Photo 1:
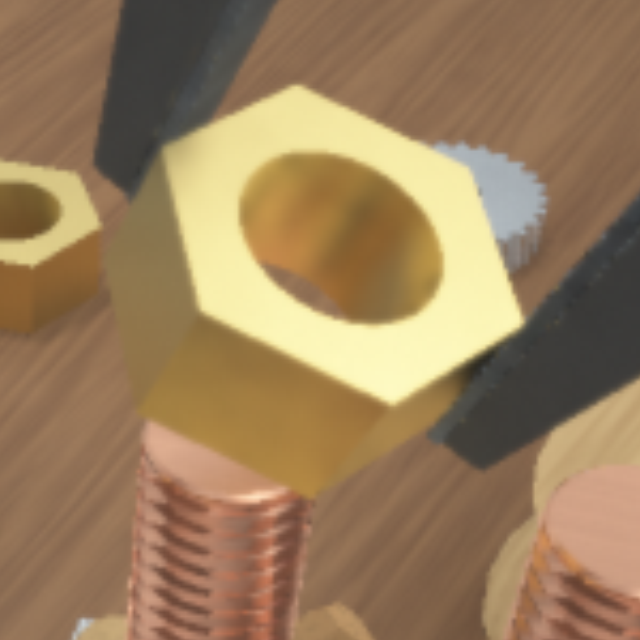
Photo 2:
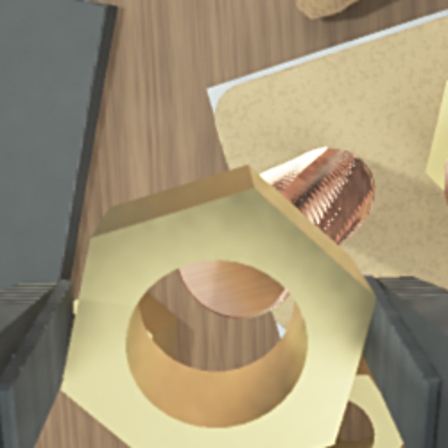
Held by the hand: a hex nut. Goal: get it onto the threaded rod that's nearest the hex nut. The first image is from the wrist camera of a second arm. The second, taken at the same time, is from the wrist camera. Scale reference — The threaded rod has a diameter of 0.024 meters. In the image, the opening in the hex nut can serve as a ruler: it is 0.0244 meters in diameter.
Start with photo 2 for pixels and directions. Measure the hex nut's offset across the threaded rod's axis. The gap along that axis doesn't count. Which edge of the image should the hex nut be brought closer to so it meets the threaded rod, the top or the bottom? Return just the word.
top

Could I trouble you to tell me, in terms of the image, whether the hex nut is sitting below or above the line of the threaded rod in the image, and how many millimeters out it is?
Below, 2.0 mm

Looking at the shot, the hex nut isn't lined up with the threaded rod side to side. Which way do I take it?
Left

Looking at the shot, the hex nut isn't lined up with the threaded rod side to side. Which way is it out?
Right

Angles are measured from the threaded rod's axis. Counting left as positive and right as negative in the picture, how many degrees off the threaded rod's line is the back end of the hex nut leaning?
-21°
